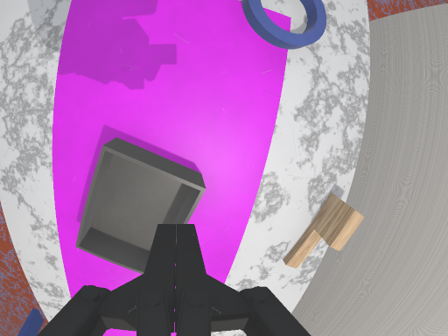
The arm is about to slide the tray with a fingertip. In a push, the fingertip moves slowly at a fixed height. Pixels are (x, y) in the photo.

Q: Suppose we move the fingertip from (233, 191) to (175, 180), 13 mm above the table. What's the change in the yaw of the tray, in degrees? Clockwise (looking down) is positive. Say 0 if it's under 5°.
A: -24
